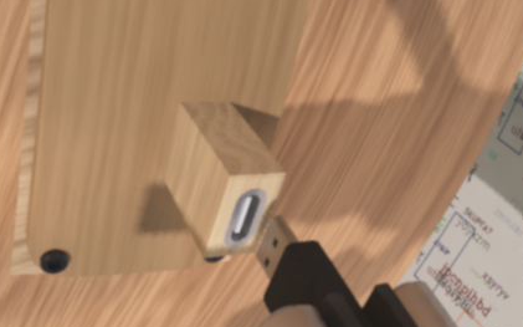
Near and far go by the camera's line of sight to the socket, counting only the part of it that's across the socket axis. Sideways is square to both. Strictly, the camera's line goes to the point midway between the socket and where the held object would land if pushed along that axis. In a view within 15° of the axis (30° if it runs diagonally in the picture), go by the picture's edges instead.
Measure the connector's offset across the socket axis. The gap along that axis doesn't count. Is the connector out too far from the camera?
Yes
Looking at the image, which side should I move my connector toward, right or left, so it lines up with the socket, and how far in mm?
Left, 2 mm
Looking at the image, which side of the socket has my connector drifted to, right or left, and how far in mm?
Right, 2 mm
